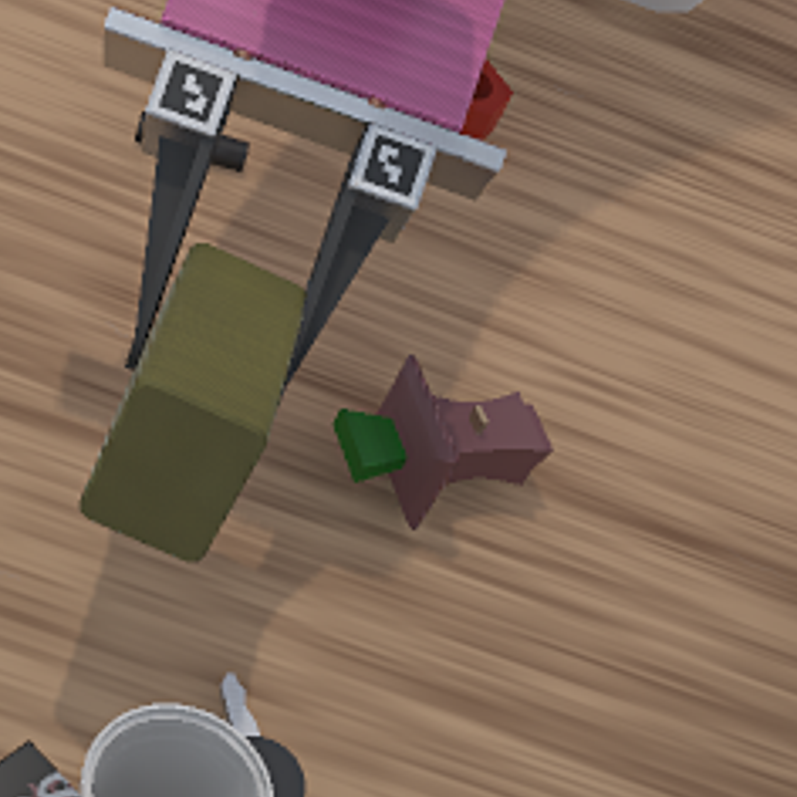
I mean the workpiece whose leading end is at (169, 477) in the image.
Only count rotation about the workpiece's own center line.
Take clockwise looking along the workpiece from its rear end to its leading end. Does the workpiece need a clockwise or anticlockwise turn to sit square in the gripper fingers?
clockwise
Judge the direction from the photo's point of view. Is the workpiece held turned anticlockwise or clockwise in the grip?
clockwise
